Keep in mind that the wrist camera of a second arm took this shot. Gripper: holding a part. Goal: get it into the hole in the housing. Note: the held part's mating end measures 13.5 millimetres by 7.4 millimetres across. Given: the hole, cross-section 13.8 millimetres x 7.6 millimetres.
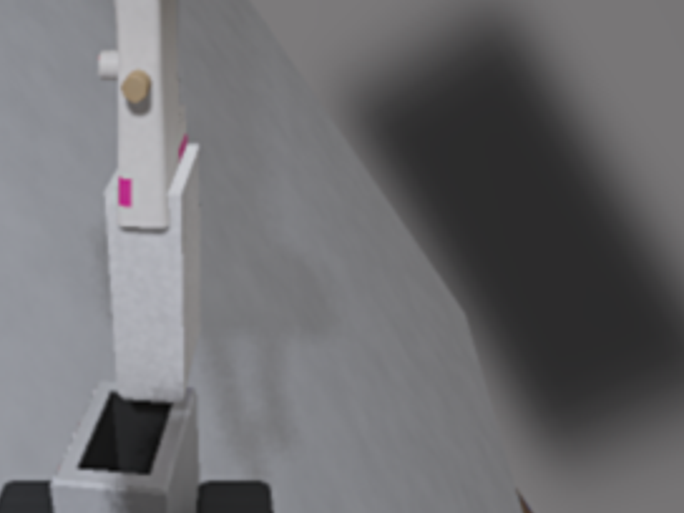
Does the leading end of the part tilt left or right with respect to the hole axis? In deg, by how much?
left, 1 degree
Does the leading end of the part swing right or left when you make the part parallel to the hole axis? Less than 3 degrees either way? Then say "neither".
neither
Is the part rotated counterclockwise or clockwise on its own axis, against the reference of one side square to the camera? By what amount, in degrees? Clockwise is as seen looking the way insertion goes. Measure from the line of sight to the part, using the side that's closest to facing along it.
clockwise, 11 degrees
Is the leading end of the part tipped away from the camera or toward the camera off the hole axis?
away
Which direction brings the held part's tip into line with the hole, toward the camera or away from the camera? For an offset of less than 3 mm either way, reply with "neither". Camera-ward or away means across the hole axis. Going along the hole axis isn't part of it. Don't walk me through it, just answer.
toward
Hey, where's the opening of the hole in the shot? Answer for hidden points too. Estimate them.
(128, 429)
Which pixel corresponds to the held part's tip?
(161, 368)
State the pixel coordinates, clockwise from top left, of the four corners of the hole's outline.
(111, 391), (173, 396), (148, 474), (78, 467)
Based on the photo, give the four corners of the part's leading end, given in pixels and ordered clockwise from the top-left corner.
(143, 338), (196, 341), (181, 402), (123, 398)
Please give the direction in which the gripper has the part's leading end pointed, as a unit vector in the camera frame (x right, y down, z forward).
[0.00, 0.88, 0.47]
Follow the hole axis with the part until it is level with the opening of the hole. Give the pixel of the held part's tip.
(163, 397)
